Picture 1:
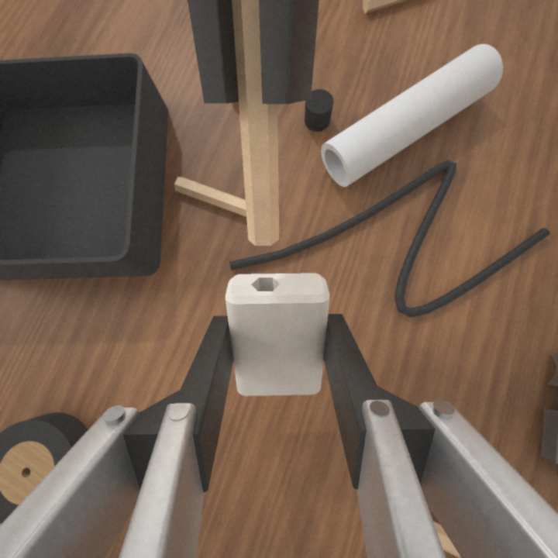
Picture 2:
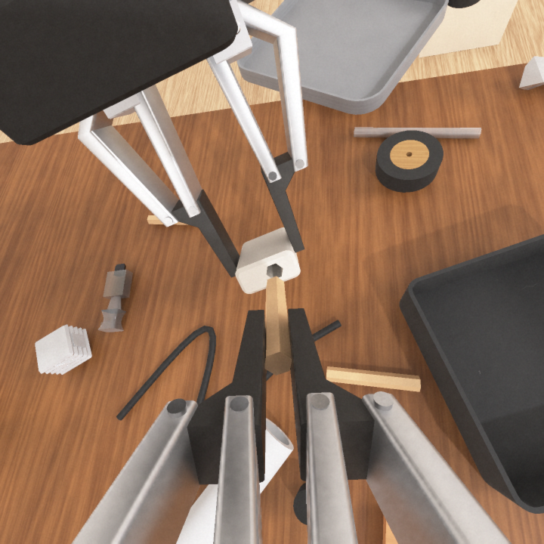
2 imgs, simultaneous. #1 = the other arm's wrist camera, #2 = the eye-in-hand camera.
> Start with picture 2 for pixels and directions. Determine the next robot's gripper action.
It's lined up and straight, so guide it straight in.
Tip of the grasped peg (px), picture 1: x=263, y=239
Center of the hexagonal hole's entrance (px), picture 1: x=265, y=284
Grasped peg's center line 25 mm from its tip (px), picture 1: x=260, y=160
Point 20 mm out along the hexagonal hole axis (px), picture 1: x=263, y=233
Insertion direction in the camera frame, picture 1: [0.01, 0.84, 0.54]
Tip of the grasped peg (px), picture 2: x=275, y=284
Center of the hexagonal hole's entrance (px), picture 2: x=274, y=271
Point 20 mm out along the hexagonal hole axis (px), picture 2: x=275, y=286
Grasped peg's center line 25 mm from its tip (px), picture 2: x=275, y=309
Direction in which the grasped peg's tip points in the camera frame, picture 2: [-0.01, -0.40, 0.92]
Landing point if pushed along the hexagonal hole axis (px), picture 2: x=274, y=271
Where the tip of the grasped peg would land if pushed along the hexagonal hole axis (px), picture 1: x=265, y=284

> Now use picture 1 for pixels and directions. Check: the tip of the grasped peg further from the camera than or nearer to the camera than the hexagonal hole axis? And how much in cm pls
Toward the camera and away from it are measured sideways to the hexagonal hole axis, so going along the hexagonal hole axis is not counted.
0.0 cm
